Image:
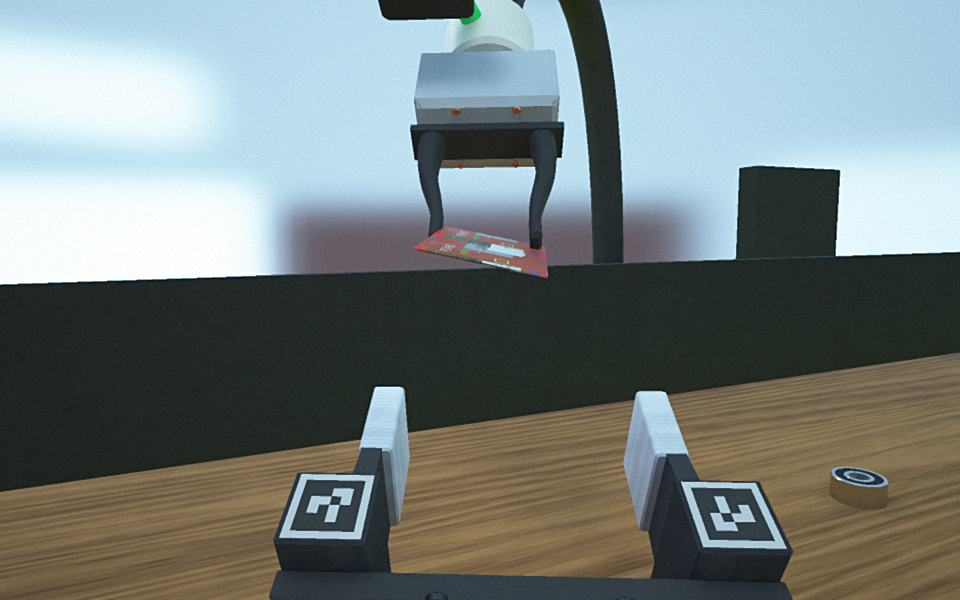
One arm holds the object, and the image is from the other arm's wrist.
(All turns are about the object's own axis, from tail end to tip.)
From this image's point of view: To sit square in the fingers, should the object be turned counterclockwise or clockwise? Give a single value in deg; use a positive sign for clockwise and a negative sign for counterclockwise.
-12
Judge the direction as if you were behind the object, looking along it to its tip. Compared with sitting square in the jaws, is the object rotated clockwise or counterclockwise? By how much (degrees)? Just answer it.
12 degrees counterclockwise
